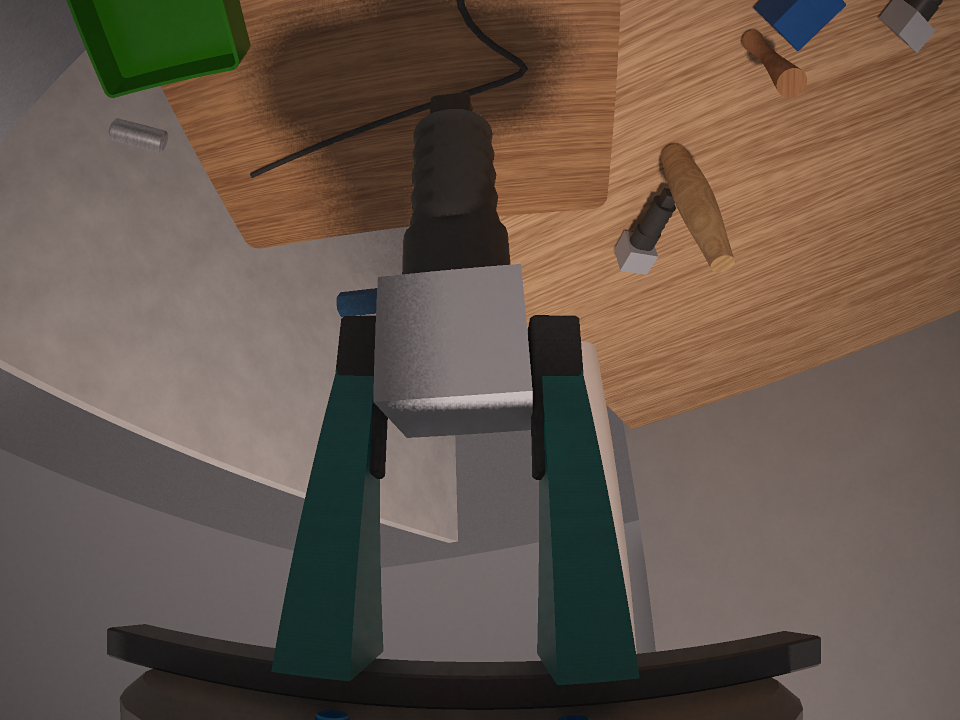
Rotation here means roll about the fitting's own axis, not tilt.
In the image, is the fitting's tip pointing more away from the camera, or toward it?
away
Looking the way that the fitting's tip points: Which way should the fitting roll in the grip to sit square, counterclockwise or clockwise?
clockwise
